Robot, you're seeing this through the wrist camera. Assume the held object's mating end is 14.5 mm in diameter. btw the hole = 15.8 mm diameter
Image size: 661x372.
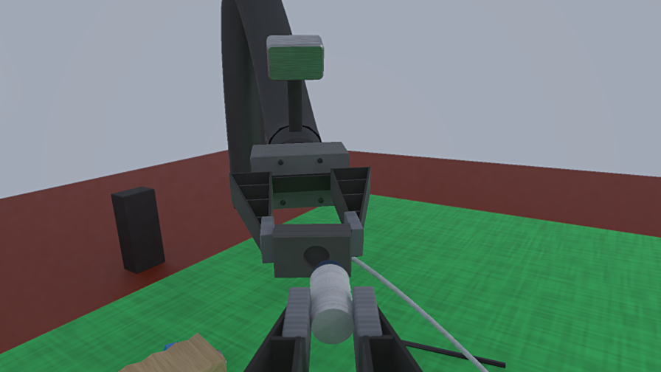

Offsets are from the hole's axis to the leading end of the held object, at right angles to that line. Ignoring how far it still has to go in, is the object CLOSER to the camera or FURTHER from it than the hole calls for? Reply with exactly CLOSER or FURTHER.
CLOSER
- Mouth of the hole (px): [316, 257]
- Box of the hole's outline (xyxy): [303, 245, 329, 269]
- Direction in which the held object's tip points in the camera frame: [-0.04, -0.33, 0.94]
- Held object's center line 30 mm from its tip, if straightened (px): [329, 318]
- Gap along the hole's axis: 58.2 mm
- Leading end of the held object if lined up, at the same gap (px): [312, 321]
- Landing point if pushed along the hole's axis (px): [329, 218]
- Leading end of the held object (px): [329, 273]
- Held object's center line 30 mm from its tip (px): [332, 317]
